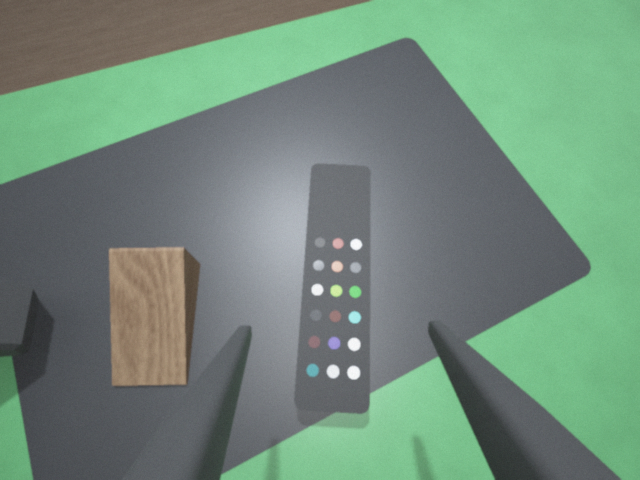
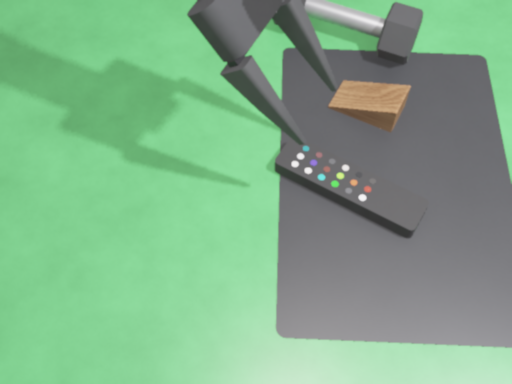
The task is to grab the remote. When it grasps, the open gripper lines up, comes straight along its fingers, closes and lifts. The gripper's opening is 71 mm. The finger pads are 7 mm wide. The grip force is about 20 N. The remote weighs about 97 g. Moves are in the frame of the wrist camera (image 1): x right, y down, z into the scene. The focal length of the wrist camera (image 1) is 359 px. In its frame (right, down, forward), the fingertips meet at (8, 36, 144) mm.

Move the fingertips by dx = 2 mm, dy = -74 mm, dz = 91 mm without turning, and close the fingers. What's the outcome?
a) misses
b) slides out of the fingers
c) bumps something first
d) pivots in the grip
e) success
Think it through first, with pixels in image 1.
Open fingertips: (281, 182) and (389, 180)
Their height above the table: 35 mm
Way in: clear.
Between the pads: nothing. They close 21 mm short of it.
Answer: a
